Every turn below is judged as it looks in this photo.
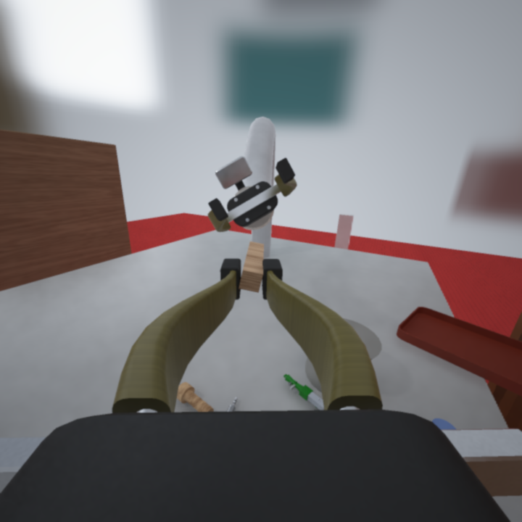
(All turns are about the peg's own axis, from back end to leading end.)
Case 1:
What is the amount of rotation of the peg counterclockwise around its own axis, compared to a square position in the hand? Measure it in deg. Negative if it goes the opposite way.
-11
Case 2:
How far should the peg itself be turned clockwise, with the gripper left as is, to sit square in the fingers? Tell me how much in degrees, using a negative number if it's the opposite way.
-11
